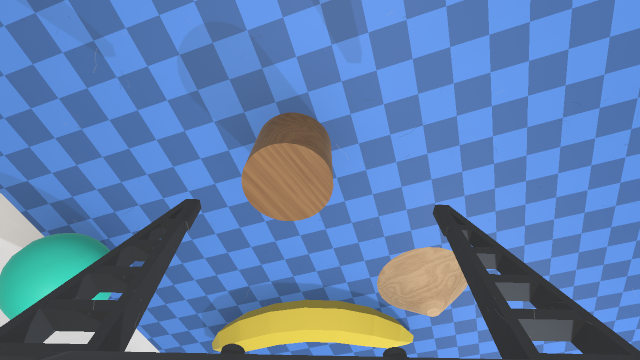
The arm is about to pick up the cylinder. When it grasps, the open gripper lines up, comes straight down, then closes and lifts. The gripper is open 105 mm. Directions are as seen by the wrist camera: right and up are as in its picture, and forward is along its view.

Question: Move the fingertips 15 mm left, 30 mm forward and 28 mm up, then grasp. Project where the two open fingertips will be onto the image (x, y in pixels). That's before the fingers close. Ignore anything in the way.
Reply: (194, 147) and (386, 152)

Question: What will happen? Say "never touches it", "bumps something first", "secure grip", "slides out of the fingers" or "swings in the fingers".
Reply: secure grip

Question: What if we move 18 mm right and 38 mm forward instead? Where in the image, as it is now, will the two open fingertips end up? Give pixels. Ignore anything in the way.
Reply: (256, 198) and (440, 202)

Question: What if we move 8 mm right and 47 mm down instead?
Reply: (219, 309) and (451, 313)

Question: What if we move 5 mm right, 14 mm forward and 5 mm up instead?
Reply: (222, 191) and (433, 196)
